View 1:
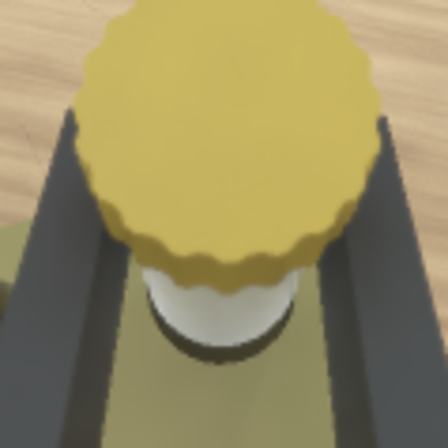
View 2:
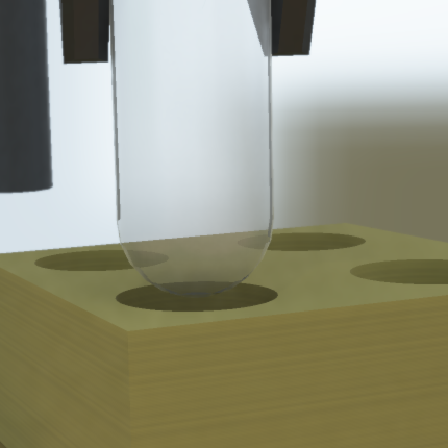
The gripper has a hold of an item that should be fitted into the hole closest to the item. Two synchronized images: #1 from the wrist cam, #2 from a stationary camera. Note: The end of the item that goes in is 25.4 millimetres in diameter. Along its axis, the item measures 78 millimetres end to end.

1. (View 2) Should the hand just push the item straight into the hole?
Yes. It's lined up and straight, so push it straight in.
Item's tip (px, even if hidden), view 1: (221, 279)
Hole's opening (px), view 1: (221, 281)
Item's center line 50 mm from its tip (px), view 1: (224, 188)
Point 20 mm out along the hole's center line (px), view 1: (222, 251)
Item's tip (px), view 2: (196, 294)
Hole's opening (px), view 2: (196, 295)
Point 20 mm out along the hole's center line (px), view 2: (193, 173)
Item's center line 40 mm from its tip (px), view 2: (190, 46)
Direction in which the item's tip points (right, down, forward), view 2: [0.04, 0.99, 0.16]
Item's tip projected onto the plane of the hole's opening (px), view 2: (196, 295)
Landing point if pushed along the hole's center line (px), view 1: (221, 279)
